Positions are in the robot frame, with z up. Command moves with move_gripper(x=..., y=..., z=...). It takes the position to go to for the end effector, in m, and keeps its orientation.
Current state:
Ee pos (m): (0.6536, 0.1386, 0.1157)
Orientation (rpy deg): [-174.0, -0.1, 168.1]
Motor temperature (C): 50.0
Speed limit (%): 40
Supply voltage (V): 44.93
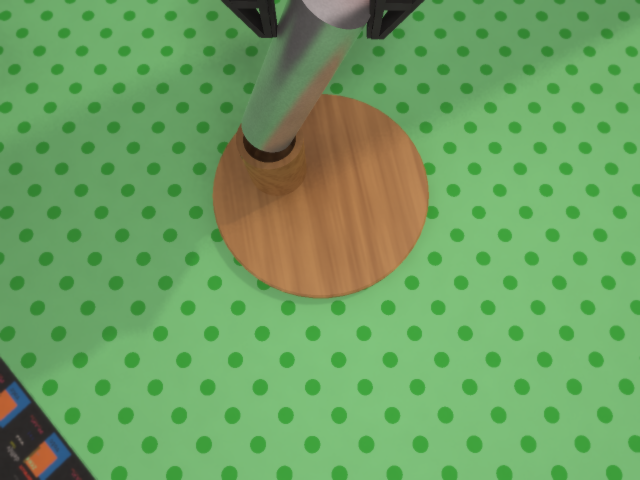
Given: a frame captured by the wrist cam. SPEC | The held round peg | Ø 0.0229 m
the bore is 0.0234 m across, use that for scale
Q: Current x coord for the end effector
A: 0.6536
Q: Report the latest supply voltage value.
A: 44.93 V
